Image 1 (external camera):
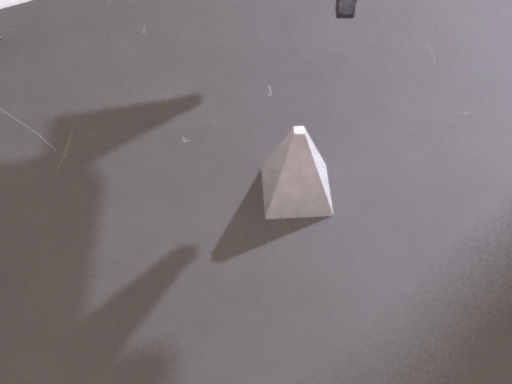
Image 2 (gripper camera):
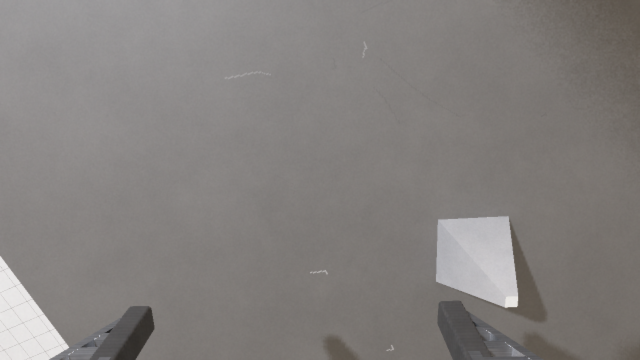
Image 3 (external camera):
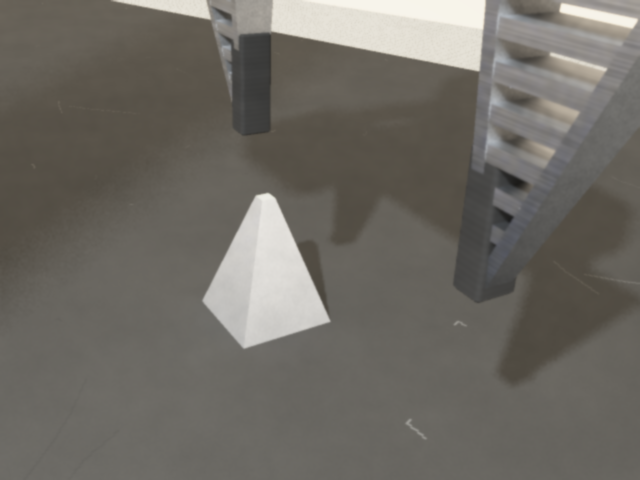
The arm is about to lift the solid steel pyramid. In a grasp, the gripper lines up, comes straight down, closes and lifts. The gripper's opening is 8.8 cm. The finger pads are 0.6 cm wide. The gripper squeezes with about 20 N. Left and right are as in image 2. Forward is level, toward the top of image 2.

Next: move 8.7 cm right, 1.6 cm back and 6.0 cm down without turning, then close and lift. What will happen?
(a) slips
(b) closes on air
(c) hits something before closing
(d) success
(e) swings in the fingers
d

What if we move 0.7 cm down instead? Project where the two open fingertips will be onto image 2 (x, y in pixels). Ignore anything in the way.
(162, 303) and (431, 299)

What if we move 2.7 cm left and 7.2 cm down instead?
(157, 225) and (340, 221)

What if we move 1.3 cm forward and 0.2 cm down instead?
(150, 278) and (439, 273)

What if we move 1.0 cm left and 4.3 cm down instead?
(171, 253) and (385, 249)

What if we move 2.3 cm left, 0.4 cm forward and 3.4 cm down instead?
(127, 255) and (354, 251)

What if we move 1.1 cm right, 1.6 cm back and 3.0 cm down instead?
(217, 304) and (442, 300)
